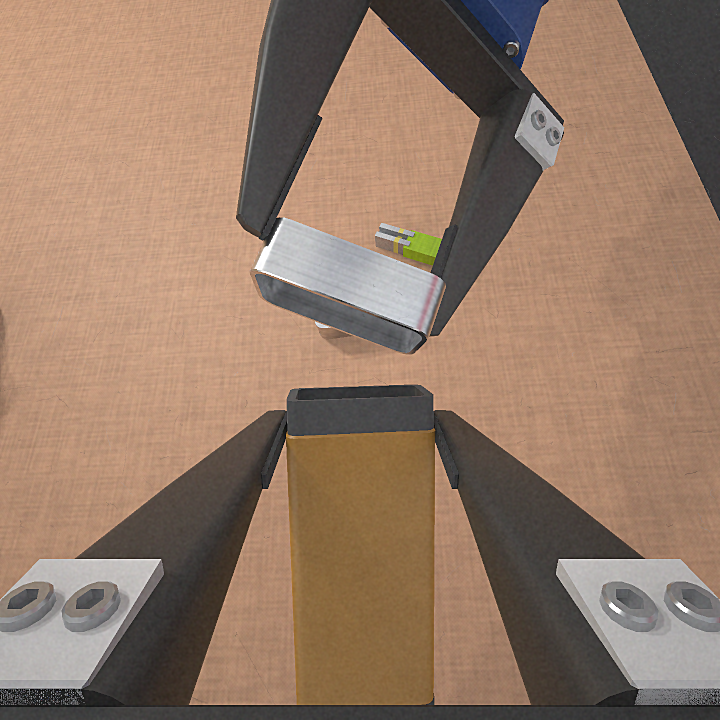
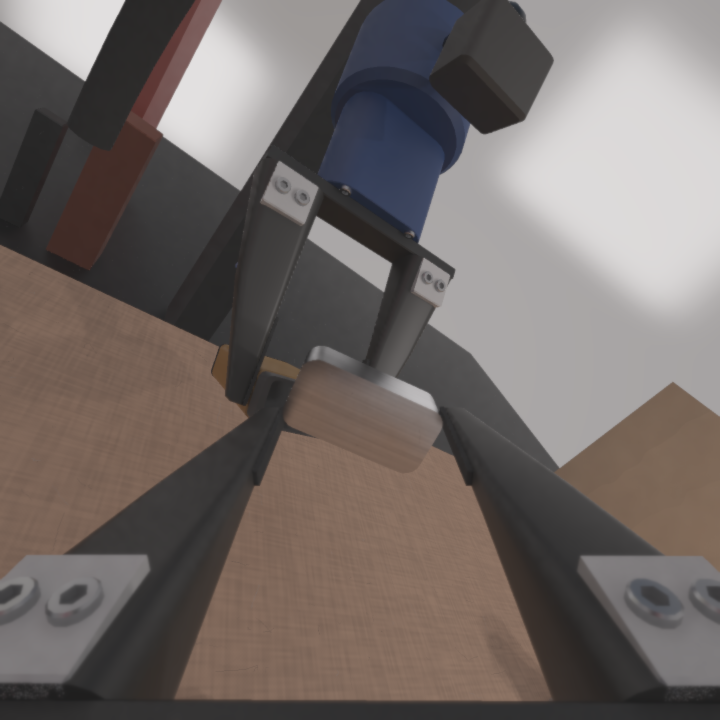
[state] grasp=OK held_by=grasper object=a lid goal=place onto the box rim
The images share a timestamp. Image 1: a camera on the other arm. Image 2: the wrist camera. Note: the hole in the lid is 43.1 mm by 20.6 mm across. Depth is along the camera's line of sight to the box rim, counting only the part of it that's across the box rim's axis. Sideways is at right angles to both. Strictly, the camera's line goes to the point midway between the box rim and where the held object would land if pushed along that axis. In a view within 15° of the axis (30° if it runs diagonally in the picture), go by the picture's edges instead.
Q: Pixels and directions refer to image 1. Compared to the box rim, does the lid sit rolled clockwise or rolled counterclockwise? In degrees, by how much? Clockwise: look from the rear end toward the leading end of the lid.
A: clockwise, 2.5 degrees

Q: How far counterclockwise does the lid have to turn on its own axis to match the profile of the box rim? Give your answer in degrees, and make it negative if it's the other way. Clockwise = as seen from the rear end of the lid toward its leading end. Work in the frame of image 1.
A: 2.5

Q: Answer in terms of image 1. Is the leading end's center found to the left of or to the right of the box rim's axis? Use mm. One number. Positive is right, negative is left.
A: -5.5

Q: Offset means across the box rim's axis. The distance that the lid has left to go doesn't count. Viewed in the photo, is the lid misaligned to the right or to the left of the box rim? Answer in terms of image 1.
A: Left

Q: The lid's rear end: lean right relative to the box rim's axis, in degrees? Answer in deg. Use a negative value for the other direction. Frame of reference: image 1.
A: 21.3

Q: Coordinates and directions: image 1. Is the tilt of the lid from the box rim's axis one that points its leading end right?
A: no

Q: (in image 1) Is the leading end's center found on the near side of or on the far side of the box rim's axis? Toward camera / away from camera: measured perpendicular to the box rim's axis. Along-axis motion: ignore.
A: near side

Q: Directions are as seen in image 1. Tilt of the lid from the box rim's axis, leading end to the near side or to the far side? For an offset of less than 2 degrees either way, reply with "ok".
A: near side

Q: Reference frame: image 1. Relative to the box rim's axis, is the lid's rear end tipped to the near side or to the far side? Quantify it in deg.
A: far side, 20.6 degrees

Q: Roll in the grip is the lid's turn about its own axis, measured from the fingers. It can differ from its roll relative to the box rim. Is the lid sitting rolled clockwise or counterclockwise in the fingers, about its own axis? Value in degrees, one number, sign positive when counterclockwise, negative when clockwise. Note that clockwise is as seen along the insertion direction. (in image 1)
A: -25.8
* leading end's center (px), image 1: [337, 316]
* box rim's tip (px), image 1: [358, 392]
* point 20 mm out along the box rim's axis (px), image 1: [357, 324]
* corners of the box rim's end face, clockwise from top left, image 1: [290, 388], [420, 384], [435, 396], [285, 401]
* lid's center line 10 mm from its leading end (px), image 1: [350, 283]
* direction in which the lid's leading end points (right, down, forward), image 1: [-0.34, 0.91, -0.23]
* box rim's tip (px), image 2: [311, 411]
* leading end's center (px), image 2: [362, 399]
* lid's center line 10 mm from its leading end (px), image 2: [362, 412]
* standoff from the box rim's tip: 22.4 mm
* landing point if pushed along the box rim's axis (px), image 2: [335, 386]
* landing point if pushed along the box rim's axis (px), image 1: [339, 401]

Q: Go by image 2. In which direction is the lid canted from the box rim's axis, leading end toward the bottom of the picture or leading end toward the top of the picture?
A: up

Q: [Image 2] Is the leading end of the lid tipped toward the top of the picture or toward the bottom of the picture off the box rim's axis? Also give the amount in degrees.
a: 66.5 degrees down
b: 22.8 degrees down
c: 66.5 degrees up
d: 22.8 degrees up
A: d
